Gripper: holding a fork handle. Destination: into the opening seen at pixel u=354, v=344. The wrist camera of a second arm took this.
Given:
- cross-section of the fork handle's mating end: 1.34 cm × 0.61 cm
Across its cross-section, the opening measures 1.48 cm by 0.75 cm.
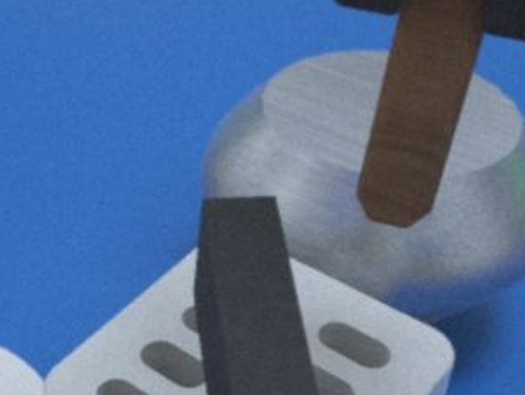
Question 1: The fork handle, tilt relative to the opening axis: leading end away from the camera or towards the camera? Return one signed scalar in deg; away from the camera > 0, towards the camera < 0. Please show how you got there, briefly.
If it were straight, the fork handle would be seen about 51° from end-on
It's seen about 60° from end-on
Its rear end leans 60 - 51 = 9° away from the camera, so its leading end points towards the camera
Answer: -9
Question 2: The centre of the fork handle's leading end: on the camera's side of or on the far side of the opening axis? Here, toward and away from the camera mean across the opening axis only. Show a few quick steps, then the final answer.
Leading end at (388, 219), opening at (354, 344)
Gap along the axis ≈ 24.2 mm
Pushed straight in, it lands at (372, 314)
Its miss has a component of 32.4 px away from the camera
Scale that way ≈ 3.7 px/mm
Offset = 32.4 / 3.7 = 8.8 mm
Answer: far side
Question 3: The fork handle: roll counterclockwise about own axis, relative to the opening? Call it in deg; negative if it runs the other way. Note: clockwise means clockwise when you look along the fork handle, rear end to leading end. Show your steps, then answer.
Across its leading end, its midline runs from (366, 214) to (411, 225)
Matched to the opening, that would run from (368, 211) to (408, 228)
So it's rolled about 20° counterclockwise
Answer: 20
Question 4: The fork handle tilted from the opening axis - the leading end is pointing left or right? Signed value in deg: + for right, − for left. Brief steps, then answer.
Leading end at (388, 219)
30 mm back along its center line: (431, 61)
If it were straight, that would be at (413, 73)
The difference has a component of 16.0 px right
At about 6.54 px/mm, that's 16.0 / 6.54 = 2.4 mm
Its rear end leans asin(2.4 / 30) = 5° that way, so its leading end points left
Answer: -5
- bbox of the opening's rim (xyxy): [317, 322, 391, 368]
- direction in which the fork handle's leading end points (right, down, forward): [-0.06, 0.80, 0.59]
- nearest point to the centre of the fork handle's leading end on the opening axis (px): (368, 249)
